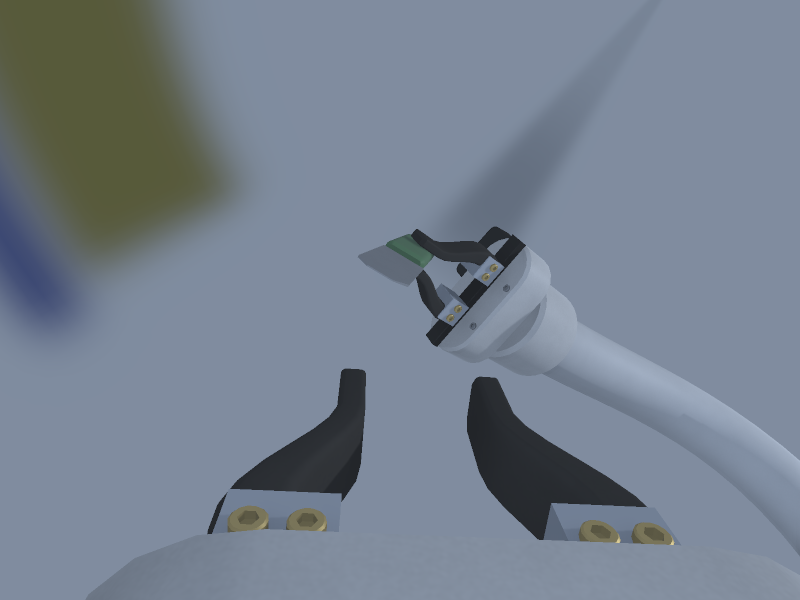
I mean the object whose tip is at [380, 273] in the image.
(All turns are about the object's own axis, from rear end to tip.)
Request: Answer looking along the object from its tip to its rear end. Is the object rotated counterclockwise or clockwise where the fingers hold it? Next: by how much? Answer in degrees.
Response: Counterclockwise, 9 degrees
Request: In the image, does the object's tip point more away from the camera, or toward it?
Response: Toward
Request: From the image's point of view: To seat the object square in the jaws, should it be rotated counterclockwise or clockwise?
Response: Clockwise
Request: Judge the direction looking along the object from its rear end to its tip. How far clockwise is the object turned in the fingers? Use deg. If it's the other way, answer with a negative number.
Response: 9
